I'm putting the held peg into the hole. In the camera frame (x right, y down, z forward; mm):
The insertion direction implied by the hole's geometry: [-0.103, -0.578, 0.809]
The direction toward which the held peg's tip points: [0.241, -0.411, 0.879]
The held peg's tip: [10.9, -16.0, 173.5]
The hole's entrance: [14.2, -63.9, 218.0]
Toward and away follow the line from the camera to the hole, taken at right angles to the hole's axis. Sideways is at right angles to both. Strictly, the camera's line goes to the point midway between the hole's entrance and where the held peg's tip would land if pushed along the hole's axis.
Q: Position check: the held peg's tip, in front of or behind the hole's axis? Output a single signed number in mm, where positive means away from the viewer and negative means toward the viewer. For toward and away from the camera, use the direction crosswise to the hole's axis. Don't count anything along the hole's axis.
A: 8.6
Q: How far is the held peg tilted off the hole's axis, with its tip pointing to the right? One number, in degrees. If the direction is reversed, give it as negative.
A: 15
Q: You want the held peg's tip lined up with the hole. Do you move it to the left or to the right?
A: right
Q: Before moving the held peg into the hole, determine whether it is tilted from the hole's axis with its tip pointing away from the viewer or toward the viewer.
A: away
